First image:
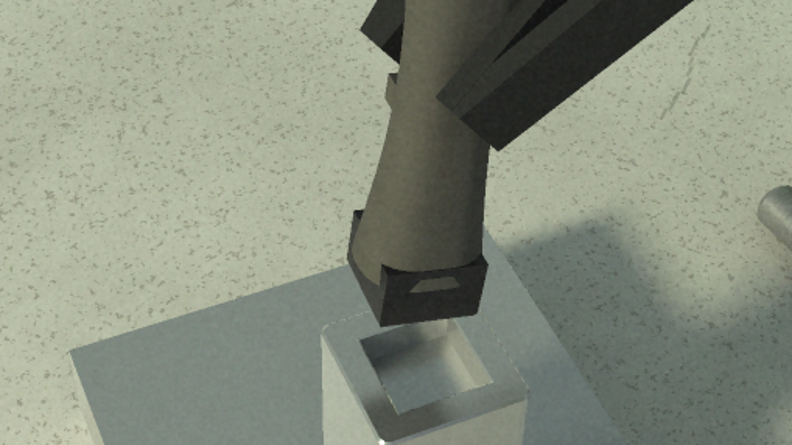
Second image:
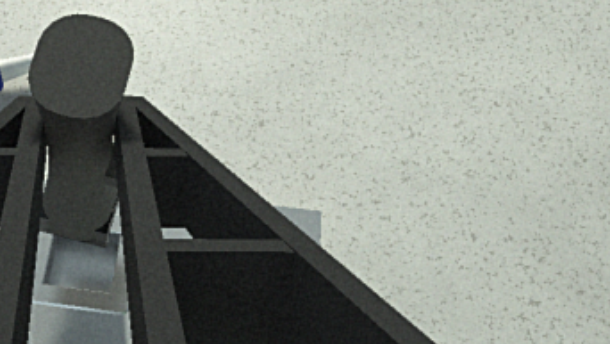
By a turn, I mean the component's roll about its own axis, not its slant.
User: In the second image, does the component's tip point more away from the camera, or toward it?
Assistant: away
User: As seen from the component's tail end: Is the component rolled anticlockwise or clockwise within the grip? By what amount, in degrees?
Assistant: 15° clockwise
